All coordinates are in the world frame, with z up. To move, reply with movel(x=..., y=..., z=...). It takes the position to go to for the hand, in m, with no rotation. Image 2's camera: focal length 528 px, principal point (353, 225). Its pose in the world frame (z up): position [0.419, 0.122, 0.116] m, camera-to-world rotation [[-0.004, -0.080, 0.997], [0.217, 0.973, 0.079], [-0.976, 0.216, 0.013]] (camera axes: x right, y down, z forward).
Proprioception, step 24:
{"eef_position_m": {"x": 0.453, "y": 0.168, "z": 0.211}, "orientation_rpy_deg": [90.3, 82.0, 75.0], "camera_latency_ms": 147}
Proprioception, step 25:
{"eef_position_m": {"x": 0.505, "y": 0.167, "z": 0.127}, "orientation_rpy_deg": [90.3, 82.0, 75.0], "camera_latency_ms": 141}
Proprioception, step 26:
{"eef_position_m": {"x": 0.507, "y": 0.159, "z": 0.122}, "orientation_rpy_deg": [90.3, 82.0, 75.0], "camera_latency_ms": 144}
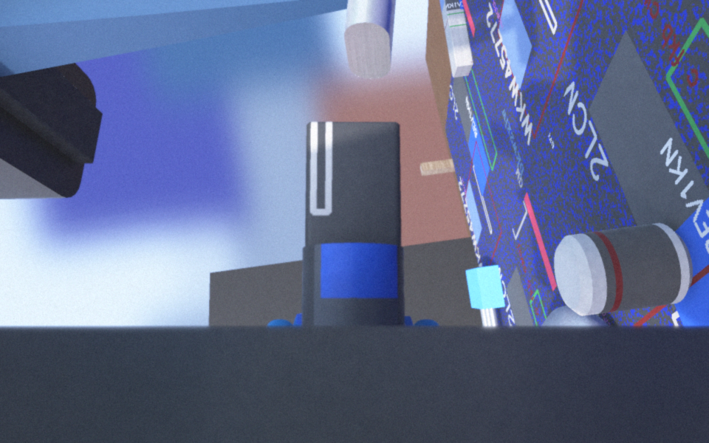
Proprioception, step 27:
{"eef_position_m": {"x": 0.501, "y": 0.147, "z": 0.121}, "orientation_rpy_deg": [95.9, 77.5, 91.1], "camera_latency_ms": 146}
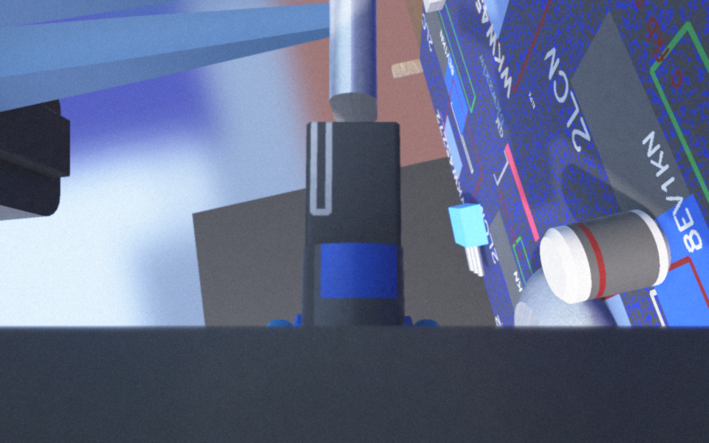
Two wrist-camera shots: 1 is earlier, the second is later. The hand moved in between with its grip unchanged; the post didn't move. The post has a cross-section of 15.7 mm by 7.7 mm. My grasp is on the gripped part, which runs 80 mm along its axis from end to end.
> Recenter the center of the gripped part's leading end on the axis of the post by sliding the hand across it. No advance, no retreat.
movel(x=0.505, y=0.148, z=0.121)
